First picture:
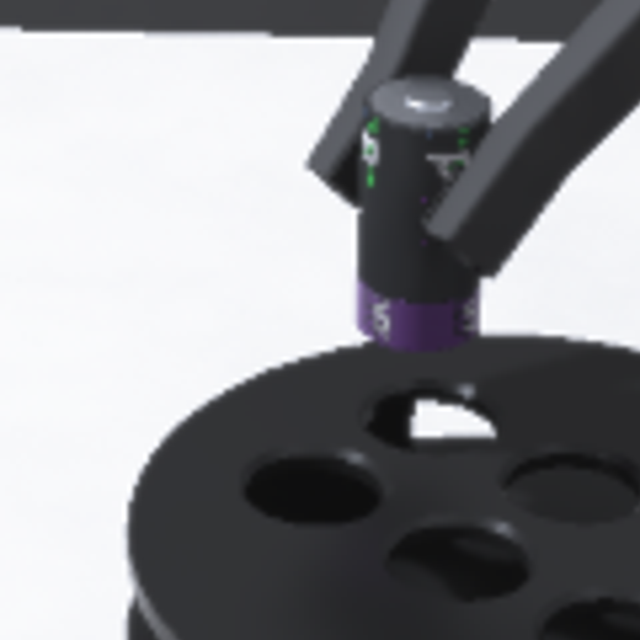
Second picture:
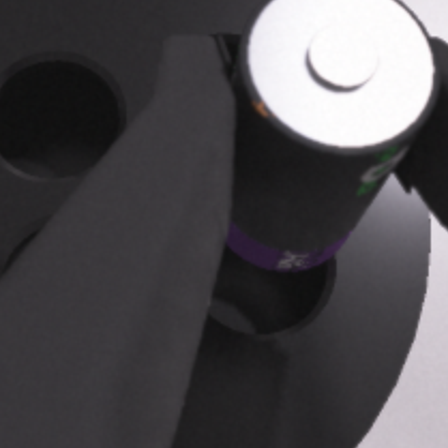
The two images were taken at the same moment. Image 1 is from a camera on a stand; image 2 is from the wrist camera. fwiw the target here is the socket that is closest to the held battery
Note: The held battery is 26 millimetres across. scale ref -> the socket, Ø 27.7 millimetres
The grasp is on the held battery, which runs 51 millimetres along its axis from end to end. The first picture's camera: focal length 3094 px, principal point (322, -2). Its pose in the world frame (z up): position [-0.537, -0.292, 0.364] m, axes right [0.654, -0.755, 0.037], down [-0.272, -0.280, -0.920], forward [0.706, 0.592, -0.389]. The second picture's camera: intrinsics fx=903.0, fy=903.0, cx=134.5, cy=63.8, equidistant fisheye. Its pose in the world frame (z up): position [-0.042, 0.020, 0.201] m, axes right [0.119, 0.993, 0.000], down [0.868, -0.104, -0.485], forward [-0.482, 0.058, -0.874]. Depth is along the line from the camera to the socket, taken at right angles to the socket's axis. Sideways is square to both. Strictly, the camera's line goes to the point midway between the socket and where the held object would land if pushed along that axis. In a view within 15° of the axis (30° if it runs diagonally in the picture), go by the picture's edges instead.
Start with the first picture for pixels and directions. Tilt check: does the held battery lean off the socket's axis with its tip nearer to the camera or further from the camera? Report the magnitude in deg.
0°
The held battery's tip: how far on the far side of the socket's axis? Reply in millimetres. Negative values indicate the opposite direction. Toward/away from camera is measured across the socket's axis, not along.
-2.3
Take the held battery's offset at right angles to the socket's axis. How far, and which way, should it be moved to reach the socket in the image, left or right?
4.2 mm right
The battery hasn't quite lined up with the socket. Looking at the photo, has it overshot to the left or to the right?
It has overshot to the left.
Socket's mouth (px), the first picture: (431, 416)
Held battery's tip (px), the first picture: (416, 322)
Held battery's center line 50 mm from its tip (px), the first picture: (428, 101)
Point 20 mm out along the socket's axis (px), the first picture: (436, 332)
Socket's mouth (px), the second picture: (259, 264)
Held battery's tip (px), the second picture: (283, 200)
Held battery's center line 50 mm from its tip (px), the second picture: (342, 59)
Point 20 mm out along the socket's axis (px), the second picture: (274, 231)
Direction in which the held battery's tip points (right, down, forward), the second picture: [0.00, 0.49, 0.87]
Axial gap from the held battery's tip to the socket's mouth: 23.4 mm
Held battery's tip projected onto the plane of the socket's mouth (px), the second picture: (265, 241)
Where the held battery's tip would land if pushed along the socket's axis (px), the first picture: (411, 420)
